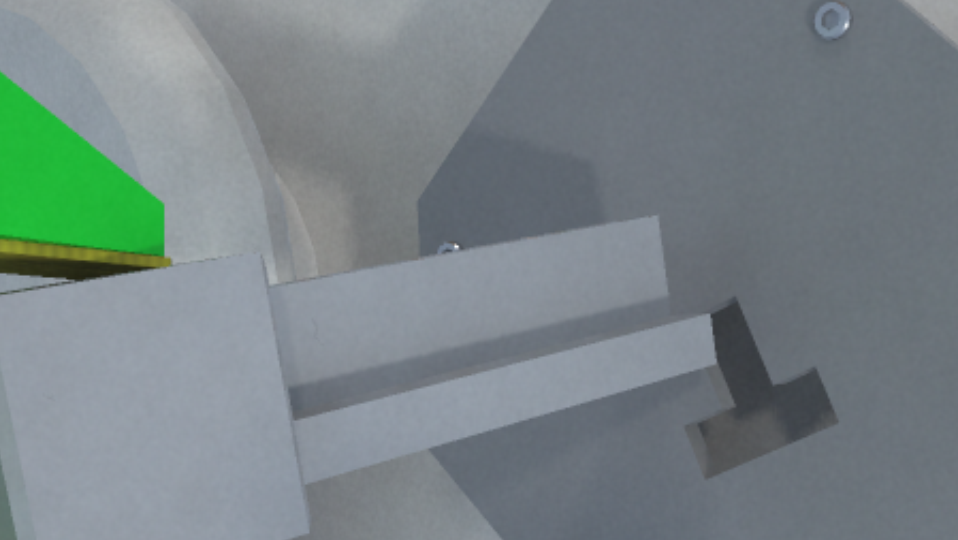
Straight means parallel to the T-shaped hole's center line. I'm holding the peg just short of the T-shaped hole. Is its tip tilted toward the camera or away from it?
Toward the camera.
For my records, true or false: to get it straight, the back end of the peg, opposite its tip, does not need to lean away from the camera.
True
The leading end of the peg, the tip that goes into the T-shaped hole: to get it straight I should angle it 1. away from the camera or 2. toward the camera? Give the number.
1
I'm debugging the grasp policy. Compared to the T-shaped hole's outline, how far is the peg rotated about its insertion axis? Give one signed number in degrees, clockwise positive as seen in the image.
21°
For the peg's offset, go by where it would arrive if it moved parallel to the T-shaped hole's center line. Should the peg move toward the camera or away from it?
toward
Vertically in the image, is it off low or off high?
High
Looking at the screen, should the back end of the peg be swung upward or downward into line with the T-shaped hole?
upward
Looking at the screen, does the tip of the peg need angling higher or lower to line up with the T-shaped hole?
Lower
